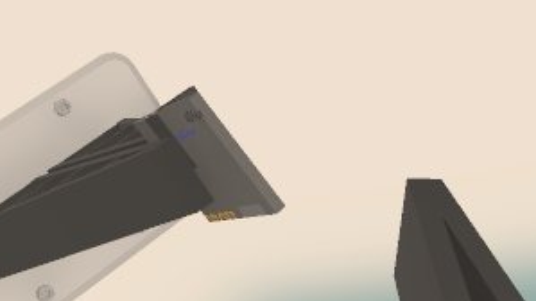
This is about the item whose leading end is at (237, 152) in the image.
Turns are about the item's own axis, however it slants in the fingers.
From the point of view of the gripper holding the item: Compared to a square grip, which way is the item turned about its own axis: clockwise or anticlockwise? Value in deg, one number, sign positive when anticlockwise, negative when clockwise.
-4.4
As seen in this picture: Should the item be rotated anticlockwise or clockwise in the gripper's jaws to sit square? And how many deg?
Clockwise, 4.4 deg
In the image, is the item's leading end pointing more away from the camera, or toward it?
Toward
